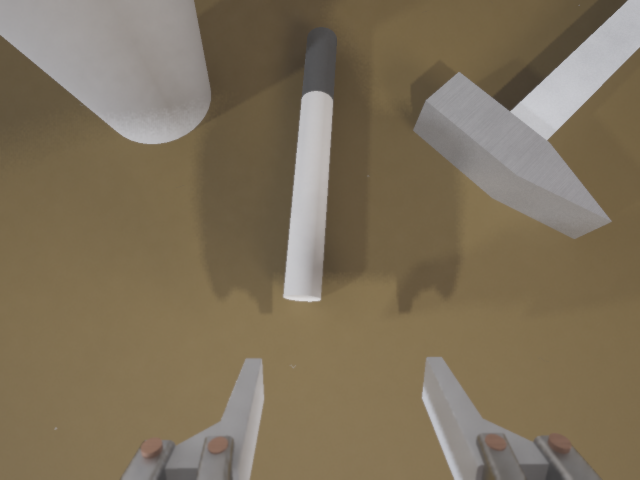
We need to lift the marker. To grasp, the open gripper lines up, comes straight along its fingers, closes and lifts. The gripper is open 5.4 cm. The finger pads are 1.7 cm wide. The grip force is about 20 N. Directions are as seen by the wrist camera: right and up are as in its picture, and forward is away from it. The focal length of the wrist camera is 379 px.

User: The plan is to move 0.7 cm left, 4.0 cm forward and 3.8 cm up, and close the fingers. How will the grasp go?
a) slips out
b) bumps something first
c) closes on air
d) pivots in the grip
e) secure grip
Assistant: e

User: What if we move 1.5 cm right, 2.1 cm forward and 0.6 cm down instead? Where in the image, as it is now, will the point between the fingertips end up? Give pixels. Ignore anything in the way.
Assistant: (378, 375)

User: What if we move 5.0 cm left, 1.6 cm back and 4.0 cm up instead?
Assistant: (176, 263)
